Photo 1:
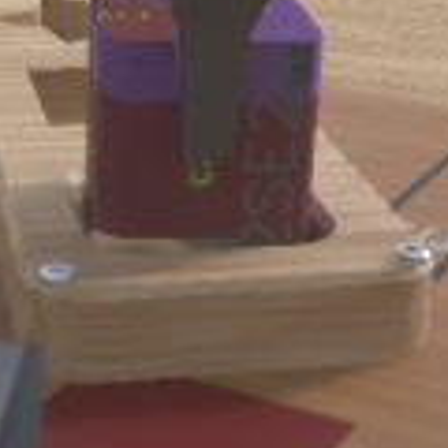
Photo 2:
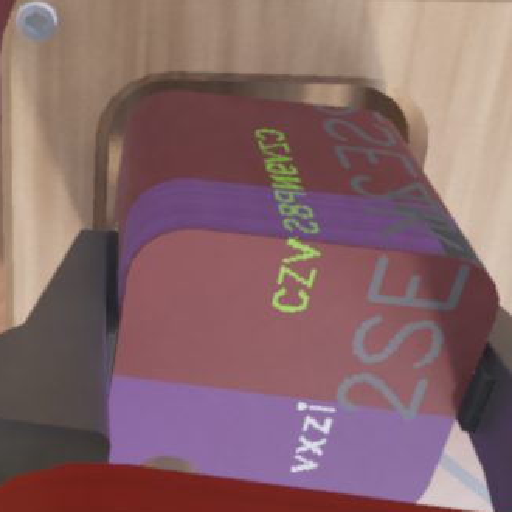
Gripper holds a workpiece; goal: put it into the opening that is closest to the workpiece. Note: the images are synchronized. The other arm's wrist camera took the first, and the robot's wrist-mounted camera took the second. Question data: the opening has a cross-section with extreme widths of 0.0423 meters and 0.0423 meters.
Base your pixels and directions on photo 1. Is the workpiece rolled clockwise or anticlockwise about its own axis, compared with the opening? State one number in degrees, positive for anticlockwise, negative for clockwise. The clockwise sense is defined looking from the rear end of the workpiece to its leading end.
-4
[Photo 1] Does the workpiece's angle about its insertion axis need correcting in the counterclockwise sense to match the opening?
Yes.
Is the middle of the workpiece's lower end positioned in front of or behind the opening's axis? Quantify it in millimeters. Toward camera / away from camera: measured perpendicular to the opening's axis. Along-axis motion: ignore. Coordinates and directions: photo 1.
1.0 mm in front
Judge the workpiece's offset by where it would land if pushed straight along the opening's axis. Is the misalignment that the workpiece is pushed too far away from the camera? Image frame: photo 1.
No
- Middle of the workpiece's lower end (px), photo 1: (192, 200)
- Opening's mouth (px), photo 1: (195, 201)
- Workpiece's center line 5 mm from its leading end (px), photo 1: (193, 175)
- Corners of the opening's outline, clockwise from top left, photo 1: (67, 168), (275, 158), (337, 238), (101, 251)
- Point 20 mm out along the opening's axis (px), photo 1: (198, 99)
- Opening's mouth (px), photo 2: (249, 219)
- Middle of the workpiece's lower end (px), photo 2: (244, 216)
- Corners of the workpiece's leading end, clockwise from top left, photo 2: (130, 84), (412, 113), (345, 334), (100, 305)
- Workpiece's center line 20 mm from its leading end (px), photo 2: (264, 299)
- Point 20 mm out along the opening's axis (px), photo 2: (269, 299)
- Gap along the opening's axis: 0.6 mm
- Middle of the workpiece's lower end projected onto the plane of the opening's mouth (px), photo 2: (243, 214)
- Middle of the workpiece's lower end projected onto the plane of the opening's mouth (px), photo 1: (192, 203)
